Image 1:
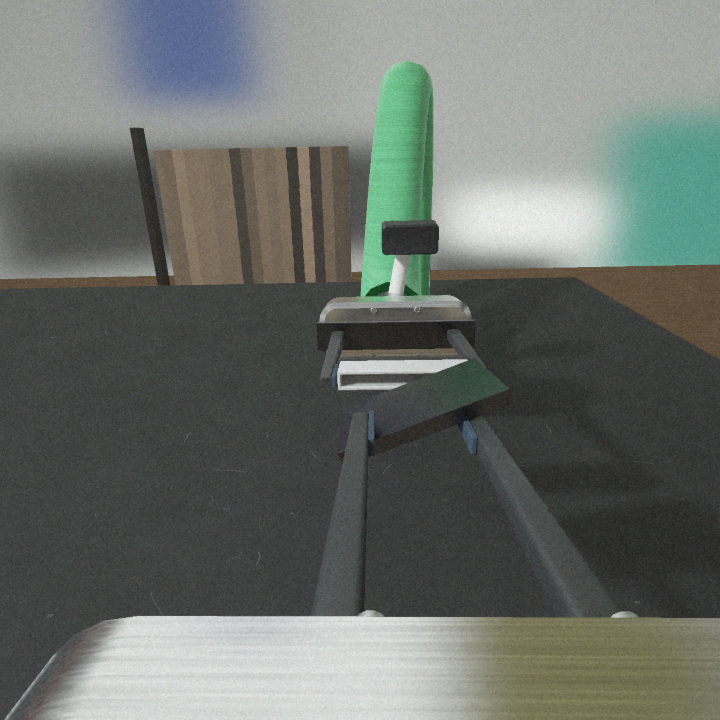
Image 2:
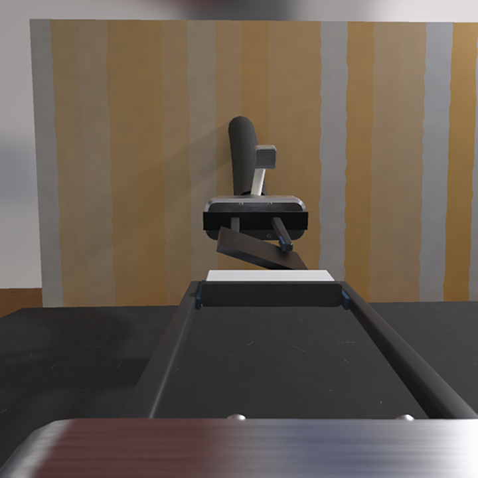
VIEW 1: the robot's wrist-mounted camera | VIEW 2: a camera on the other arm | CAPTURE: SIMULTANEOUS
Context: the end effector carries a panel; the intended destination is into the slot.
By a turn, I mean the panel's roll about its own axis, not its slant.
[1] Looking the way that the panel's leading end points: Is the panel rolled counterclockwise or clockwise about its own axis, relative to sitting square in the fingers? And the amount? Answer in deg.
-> counterclockwise, 20.3°
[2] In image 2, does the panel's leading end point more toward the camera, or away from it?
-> toward
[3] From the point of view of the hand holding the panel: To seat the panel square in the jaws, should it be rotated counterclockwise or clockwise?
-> clockwise
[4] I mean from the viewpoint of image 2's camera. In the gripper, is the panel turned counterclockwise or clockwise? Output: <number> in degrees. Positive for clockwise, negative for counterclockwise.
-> 20.3
